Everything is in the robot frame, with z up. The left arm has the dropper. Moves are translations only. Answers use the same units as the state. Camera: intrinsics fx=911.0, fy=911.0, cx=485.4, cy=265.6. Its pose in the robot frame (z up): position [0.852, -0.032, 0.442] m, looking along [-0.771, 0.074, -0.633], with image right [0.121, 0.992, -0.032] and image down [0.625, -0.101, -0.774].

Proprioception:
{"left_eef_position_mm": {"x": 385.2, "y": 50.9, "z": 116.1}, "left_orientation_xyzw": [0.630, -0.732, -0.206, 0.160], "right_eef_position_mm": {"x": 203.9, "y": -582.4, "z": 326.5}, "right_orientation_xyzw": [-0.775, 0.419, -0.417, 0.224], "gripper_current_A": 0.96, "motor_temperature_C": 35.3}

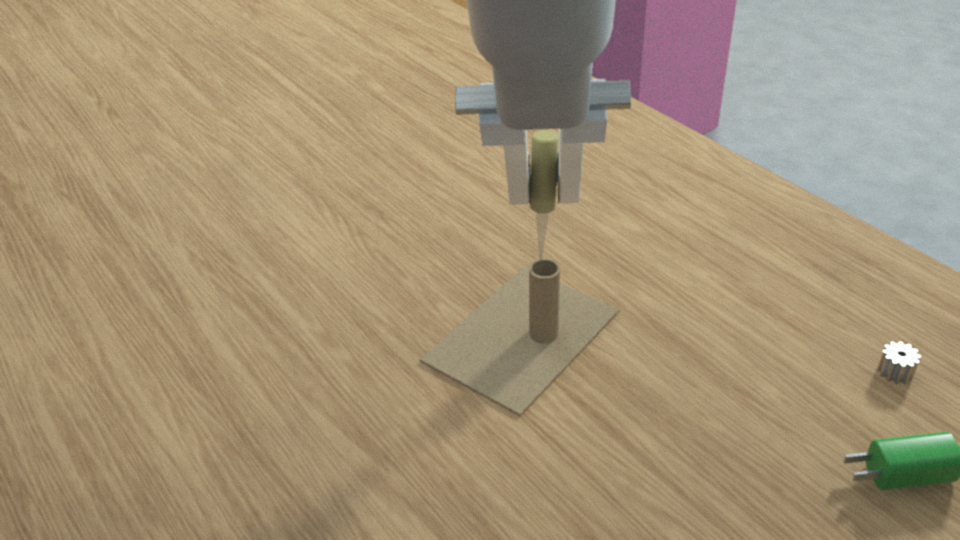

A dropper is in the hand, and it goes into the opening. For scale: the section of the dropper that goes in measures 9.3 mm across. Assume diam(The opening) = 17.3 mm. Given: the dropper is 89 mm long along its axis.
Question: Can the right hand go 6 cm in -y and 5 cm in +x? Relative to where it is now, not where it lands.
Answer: {"x": 50.0, "y": -60.0, "z": 0.0}
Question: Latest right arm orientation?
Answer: [-0.775, 0.419, -0.417, 0.224]
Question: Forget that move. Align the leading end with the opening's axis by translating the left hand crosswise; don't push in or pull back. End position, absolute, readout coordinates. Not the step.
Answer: {"x": 390.8, "y": 52.6, "z": 116.1}
